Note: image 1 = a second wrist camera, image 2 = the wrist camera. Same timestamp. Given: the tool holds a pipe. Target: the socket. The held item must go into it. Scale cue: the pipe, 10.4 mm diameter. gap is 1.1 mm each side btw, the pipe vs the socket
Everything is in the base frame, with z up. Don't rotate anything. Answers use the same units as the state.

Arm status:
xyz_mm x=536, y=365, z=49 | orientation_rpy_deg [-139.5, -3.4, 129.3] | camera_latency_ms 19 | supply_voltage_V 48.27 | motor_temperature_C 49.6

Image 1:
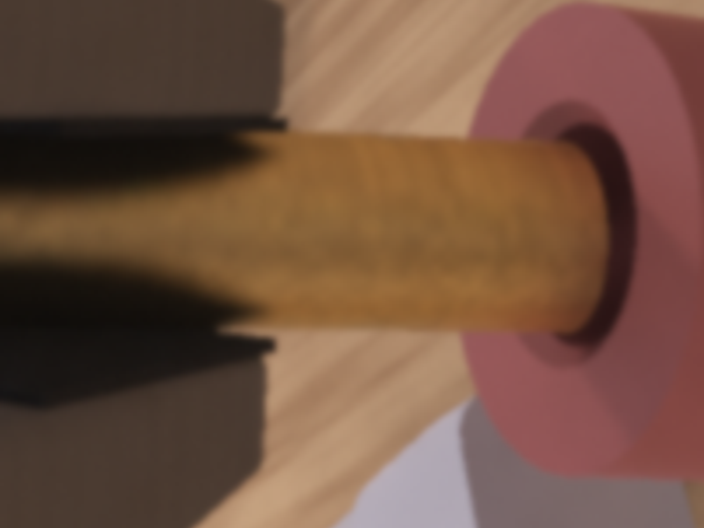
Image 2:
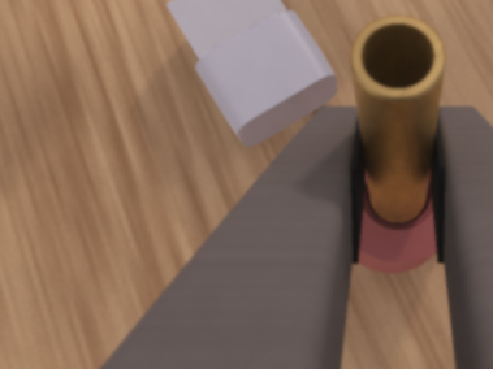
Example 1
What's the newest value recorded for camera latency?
19 ms
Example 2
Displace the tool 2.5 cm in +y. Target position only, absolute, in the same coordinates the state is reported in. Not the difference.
x=536, y=390, z=49
